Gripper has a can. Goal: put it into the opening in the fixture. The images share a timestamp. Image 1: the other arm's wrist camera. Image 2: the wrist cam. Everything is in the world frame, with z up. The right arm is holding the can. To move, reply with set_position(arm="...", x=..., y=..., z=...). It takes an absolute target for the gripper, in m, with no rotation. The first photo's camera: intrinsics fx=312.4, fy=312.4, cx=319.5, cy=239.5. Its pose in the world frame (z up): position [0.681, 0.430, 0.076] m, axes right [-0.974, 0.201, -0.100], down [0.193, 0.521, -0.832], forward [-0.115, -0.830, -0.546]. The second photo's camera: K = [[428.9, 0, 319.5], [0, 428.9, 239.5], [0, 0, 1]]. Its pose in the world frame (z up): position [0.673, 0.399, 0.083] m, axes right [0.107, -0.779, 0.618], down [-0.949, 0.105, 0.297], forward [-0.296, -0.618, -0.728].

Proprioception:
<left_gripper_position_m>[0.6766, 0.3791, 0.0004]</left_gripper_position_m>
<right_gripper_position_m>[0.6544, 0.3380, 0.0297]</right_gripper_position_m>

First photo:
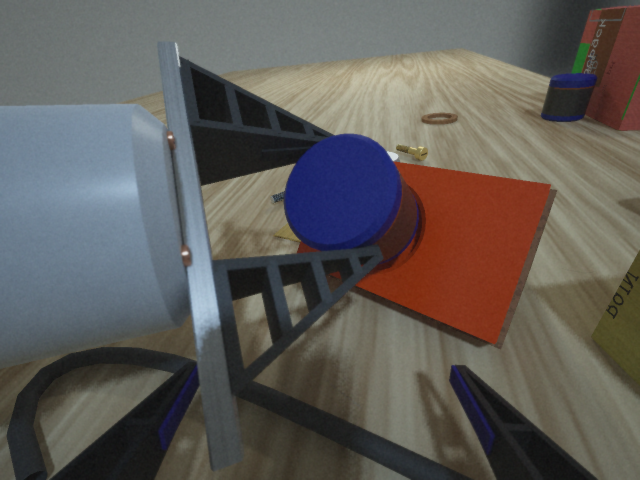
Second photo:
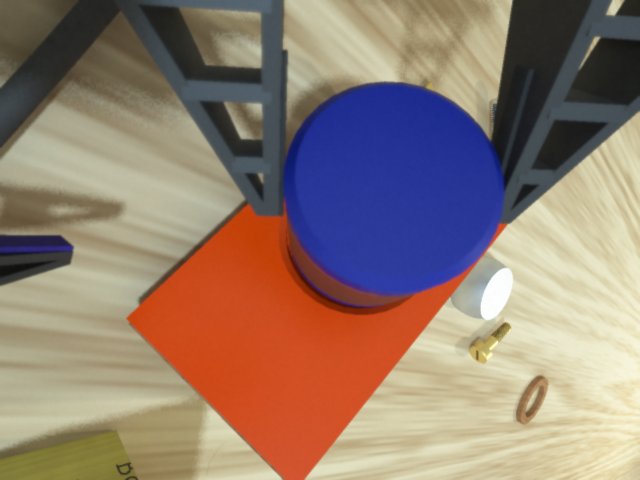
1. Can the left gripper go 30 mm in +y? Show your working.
Now at [0.6766, 0.3791, 0.0004]
Move by [0.0000, 0.0300, 0.0000]
x: 0.6766 + 0.0000 = 0.6766
y: 0.3791 + 0.0300 = 0.4091
z: 0.0004 + 0.0000 = 0.0004
Final answer: set_position(arm="left", x=0.6766, y=0.4091, z=0.0004)
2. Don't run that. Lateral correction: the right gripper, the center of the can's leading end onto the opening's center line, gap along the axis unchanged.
set_position(arm="right", x=0.6554, y=0.3378, z=0.0291)
